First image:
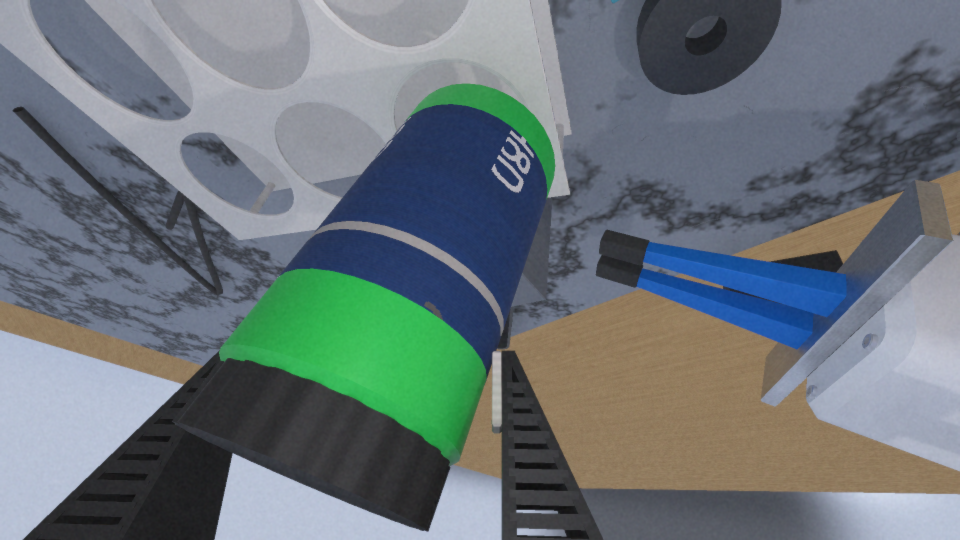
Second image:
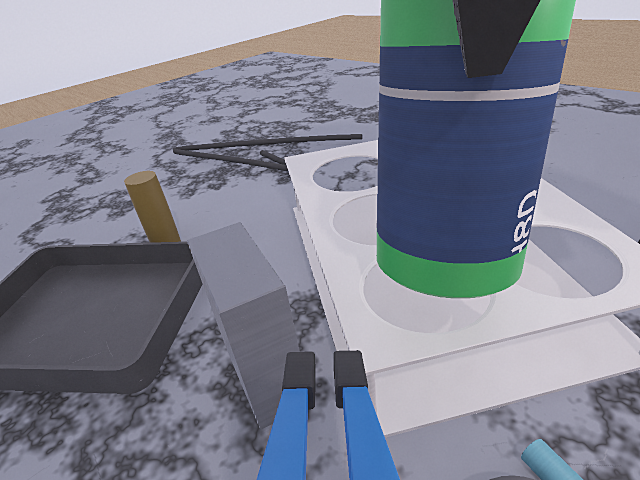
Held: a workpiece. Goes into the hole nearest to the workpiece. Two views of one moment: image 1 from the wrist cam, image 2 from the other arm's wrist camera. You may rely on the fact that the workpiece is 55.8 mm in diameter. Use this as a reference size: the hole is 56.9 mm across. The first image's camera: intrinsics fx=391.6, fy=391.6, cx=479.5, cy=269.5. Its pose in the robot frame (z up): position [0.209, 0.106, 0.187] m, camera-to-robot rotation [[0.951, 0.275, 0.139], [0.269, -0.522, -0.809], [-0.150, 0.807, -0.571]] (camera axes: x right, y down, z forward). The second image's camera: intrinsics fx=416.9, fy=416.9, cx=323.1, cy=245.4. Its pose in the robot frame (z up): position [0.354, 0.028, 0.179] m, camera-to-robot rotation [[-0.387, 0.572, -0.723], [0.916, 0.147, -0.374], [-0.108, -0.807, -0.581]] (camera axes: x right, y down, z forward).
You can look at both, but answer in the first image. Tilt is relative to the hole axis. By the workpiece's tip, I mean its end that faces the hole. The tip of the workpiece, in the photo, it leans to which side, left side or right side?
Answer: right
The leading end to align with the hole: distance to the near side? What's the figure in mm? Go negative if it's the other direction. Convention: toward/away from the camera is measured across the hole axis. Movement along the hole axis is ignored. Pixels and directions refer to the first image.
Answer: -9
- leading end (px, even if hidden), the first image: [480, 157]
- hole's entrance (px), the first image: [460, 132]
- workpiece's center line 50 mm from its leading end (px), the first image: [427, 255]
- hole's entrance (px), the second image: [425, 284]
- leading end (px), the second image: [445, 262]
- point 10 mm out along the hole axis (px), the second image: [425, 267]
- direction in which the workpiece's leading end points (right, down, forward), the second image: [0.04, 0.90, 0.44]
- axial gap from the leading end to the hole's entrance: 22 mm
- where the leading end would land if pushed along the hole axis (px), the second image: [442, 302]
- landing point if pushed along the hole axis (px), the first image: [488, 121]
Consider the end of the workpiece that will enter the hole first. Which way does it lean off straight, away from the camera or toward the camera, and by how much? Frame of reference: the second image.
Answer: Toward the camera, 10°
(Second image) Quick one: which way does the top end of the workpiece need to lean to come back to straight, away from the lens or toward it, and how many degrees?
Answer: Toward the lens, 10°
